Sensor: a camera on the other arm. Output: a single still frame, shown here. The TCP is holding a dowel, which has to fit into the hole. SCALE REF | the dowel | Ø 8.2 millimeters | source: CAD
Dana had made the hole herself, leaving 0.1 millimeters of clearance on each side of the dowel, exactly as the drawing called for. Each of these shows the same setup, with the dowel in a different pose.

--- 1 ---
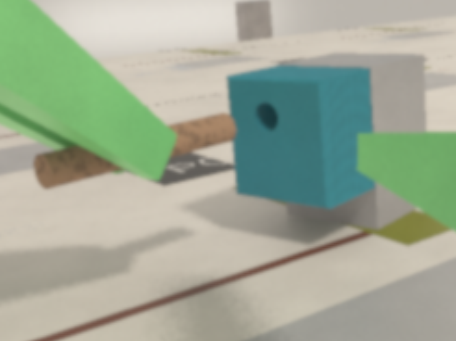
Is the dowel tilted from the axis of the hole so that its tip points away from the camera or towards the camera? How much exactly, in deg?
7.0 degrees towards
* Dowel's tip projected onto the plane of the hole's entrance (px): (255,119)

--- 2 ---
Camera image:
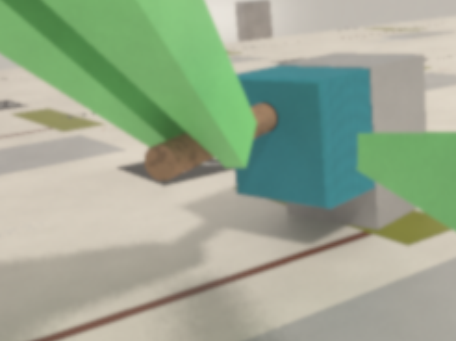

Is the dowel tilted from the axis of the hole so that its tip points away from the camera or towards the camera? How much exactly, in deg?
15.3 degrees away
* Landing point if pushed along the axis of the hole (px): (266,117)

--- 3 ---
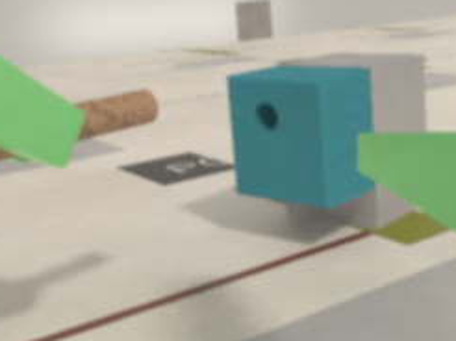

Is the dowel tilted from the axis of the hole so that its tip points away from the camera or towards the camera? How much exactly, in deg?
0.4 degrees towards
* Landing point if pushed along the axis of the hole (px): (263,80)

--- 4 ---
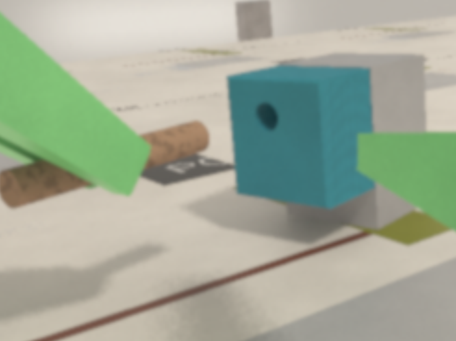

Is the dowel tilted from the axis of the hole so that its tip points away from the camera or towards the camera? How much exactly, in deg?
0.0 degrees
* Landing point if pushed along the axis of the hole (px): (266,117)

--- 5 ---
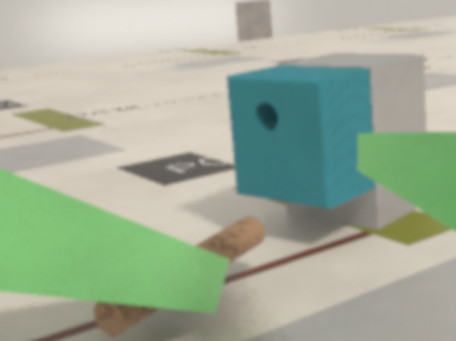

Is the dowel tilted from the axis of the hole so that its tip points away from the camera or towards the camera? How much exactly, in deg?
6.8 degrees away
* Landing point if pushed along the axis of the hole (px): (298,210)
